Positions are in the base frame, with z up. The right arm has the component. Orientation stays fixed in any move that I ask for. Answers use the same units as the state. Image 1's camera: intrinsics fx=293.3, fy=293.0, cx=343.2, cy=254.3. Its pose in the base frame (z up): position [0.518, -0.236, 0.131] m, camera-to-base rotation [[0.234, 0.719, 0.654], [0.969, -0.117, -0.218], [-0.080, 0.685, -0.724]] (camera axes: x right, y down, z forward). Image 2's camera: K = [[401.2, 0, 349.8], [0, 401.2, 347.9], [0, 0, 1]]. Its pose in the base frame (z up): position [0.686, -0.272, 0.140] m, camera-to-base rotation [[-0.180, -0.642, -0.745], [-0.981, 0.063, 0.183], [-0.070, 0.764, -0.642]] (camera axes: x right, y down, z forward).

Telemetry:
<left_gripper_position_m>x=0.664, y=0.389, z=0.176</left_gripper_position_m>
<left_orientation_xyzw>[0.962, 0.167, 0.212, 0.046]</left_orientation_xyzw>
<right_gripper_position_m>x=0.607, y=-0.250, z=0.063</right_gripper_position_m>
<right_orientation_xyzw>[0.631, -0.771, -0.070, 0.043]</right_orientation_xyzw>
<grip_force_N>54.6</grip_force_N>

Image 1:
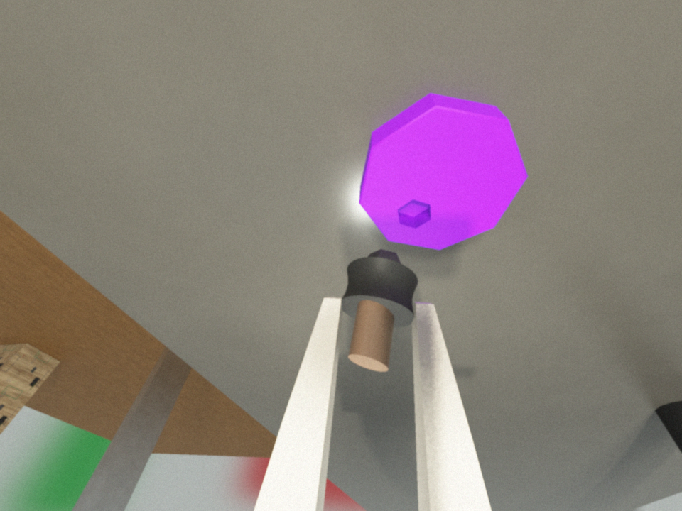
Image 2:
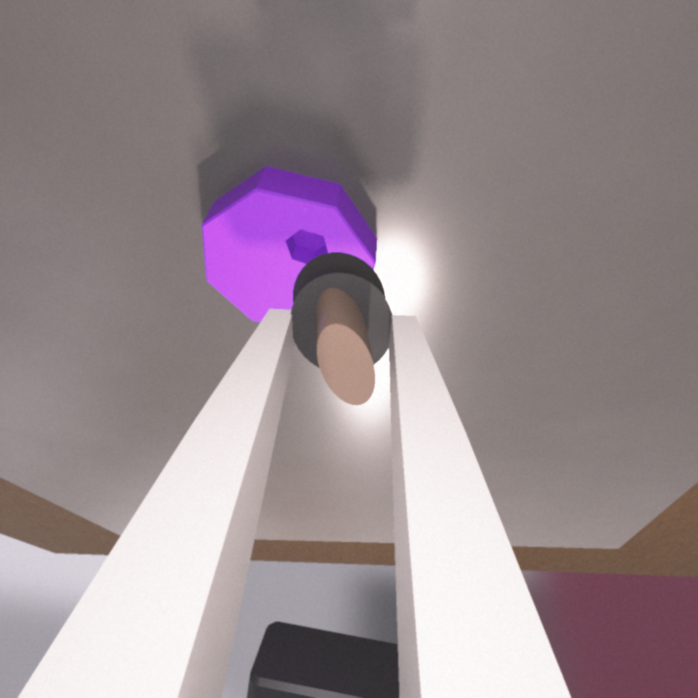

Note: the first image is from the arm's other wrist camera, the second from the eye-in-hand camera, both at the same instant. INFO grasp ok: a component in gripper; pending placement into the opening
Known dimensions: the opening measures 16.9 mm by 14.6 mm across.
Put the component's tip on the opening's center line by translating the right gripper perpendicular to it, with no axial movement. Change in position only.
x=-0.001, y=0.014, z=0.000
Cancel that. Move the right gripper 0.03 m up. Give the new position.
x=0.607, y=-0.250, z=0.093
